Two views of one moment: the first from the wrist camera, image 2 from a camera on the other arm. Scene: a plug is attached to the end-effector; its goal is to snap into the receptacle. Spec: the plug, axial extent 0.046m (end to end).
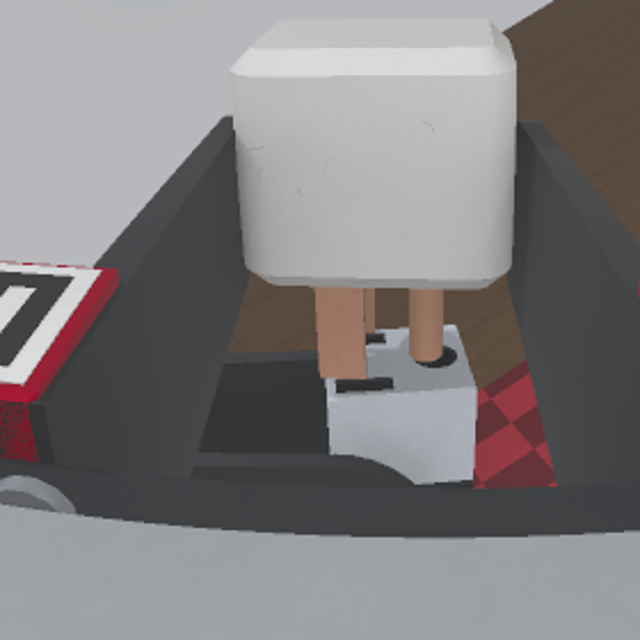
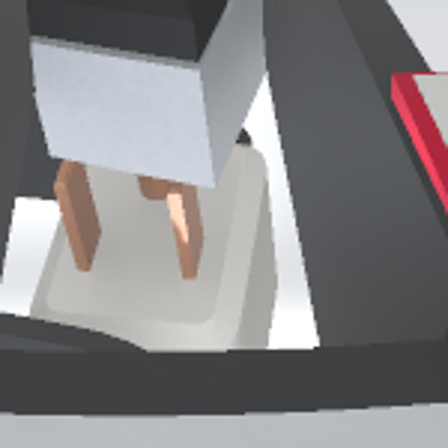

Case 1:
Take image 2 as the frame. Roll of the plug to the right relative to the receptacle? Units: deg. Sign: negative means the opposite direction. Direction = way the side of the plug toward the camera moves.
10
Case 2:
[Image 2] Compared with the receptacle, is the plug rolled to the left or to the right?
right
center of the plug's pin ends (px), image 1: (384, 354)
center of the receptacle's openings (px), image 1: (396, 359)
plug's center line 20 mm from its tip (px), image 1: (381, 227)
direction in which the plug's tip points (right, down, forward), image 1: [0.04, 0.96, 0.27]
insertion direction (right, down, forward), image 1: [0.04, 0.96, 0.28]
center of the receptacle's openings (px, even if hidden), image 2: (165, 107)
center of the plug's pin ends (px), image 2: (131, 134)
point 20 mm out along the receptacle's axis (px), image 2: (184, 222)
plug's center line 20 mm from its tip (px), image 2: (154, 245)
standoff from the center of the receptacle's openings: 3 mm
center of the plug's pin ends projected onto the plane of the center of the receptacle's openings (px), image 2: (127, 113)
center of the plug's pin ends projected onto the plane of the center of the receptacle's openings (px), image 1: (385, 373)
